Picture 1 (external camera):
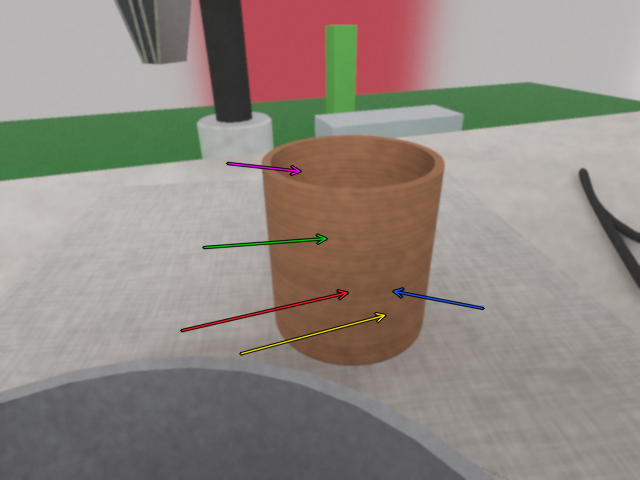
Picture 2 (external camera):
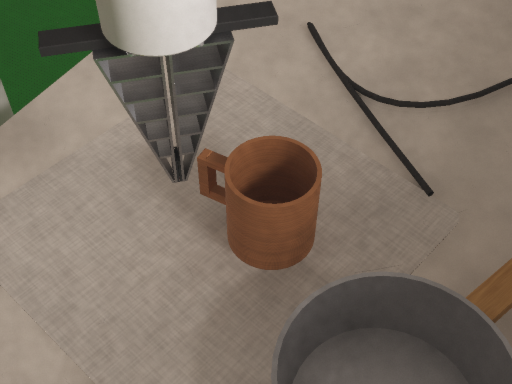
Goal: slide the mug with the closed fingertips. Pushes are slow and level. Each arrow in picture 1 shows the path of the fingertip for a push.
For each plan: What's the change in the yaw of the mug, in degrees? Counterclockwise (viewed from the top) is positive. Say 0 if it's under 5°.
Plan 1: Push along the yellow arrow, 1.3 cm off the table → 45
